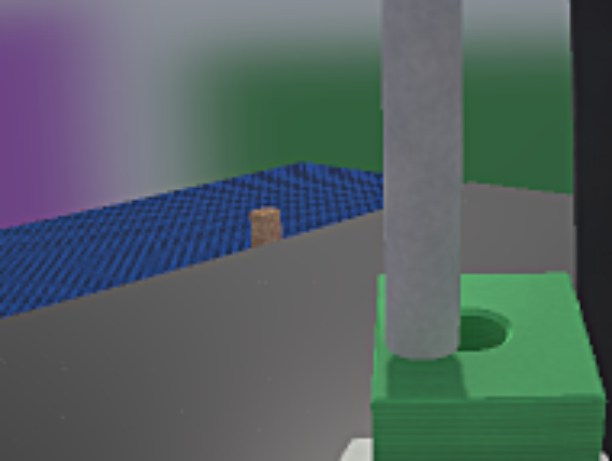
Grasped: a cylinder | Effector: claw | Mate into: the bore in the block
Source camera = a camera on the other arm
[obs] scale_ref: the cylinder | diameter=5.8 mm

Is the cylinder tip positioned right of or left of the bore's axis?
Left
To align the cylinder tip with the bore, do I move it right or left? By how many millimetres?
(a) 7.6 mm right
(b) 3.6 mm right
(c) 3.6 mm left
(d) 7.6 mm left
b
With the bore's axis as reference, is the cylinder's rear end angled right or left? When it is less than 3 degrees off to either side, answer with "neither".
neither
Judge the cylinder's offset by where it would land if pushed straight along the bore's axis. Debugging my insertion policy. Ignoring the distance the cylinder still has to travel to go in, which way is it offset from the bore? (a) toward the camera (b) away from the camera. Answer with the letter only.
a
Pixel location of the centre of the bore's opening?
(467, 328)
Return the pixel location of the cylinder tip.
(422, 342)
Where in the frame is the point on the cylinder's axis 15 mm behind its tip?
(422, 161)
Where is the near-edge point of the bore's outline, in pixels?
(467, 348)
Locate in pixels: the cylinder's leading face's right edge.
(459, 342)
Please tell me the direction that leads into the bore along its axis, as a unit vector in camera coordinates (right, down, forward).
[0.00, 0.97, 0.25]
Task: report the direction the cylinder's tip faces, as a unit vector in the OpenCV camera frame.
[0.00, 0.98, 0.22]
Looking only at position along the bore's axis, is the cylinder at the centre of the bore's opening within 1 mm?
Yes
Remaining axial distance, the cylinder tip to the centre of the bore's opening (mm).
0.7 mm
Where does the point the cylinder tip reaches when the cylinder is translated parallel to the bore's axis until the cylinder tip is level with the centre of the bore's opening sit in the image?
(422, 350)
